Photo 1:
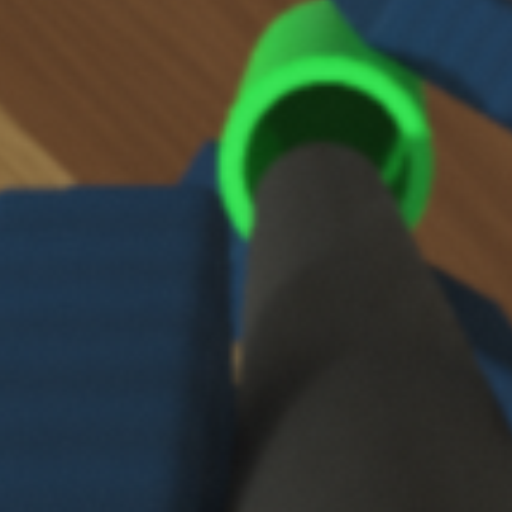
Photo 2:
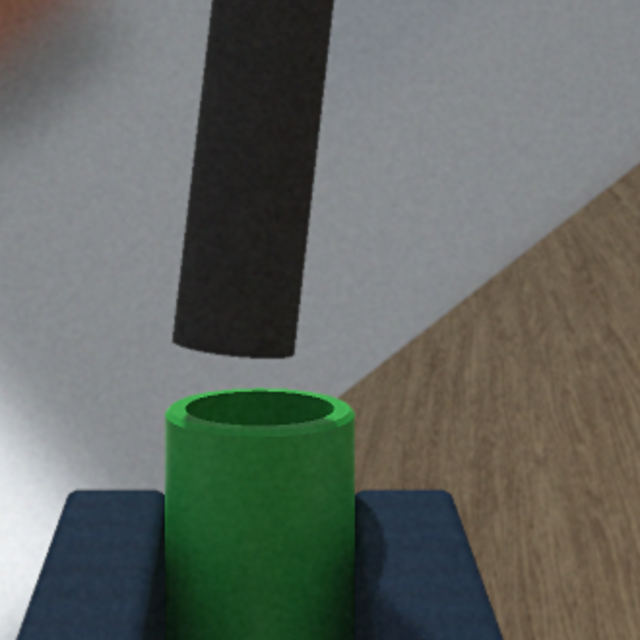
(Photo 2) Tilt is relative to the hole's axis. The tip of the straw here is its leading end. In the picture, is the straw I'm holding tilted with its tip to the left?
Yes
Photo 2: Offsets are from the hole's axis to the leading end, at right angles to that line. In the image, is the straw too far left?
Yes
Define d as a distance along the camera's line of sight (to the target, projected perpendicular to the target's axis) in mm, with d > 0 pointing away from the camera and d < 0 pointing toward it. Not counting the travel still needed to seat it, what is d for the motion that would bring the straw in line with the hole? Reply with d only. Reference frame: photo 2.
1
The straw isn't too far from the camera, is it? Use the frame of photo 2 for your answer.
No, it isn't.
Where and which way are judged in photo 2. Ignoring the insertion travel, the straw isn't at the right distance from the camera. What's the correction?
Move it farther from the camera.
